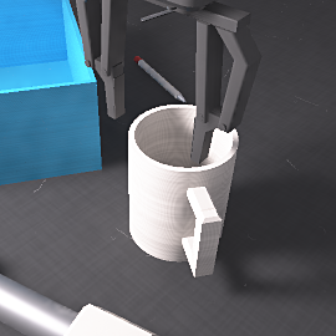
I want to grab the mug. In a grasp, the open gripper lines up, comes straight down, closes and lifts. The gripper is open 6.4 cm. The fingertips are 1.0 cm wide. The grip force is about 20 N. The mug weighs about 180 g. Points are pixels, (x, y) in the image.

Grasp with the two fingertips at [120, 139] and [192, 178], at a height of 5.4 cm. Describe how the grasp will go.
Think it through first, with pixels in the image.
Way in: clear.
The fingers overlap it by 3.0 cm from their tips.
Width at the pads: 0.4 cm
Once gripped, the pads press on it about 5° from head-on.
Weight: about 180 g
Center of mass: [181, 195], 3.8 cm horizontally from the middle of where it's gripped
The pads can hold that.
Answer: It's held firmly, and lifts cleanly.
